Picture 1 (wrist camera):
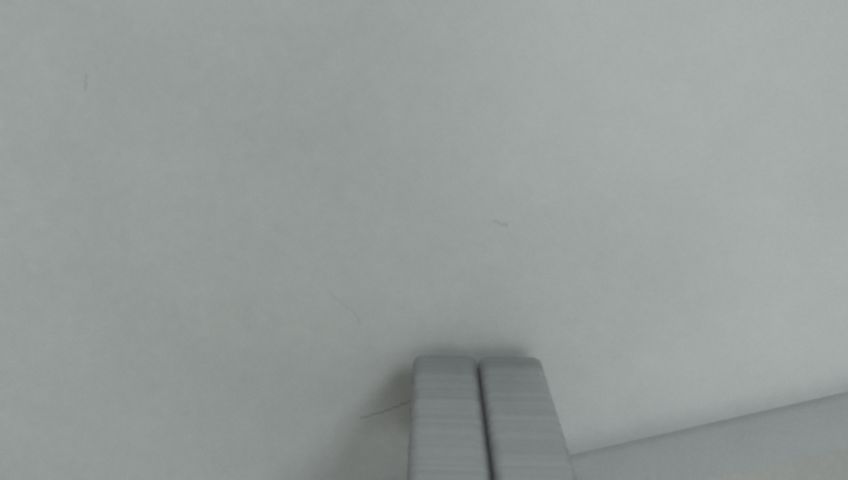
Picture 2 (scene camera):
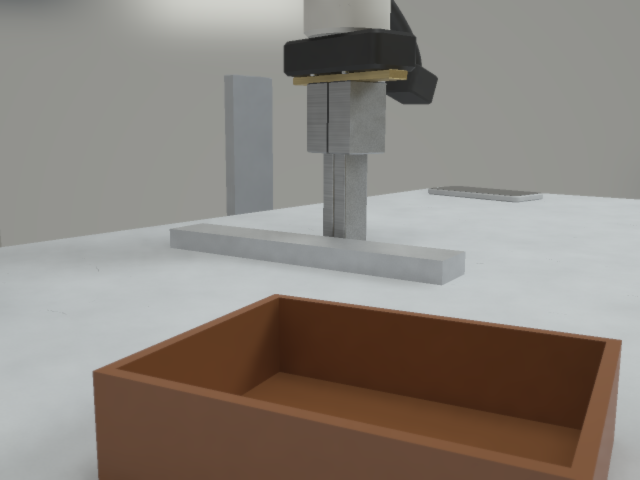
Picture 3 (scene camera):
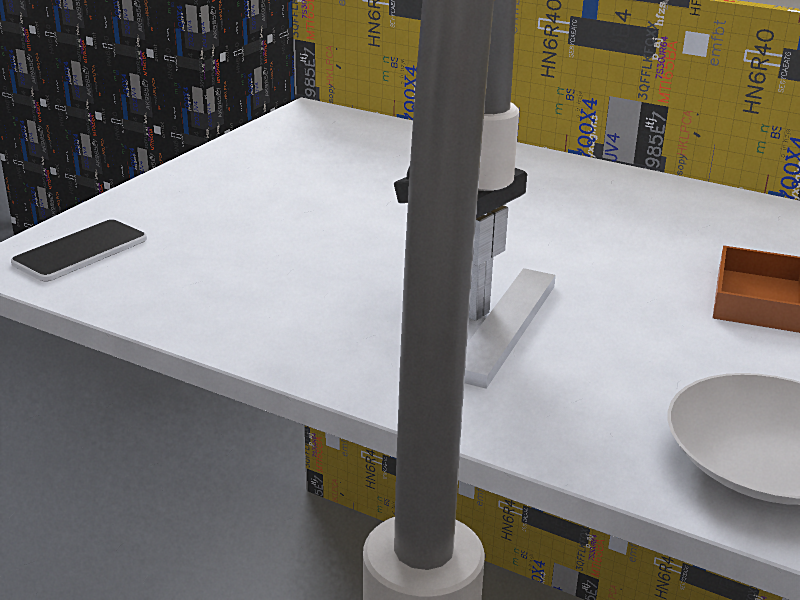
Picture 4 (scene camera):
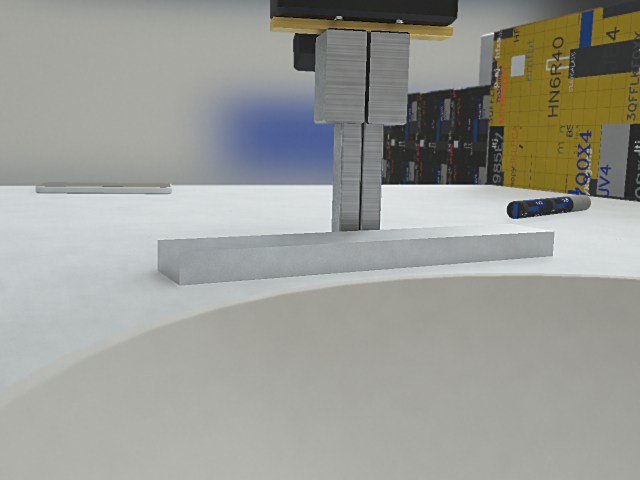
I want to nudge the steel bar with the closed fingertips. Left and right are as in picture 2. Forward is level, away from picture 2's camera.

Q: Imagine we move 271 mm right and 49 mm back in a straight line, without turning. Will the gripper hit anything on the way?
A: Yes
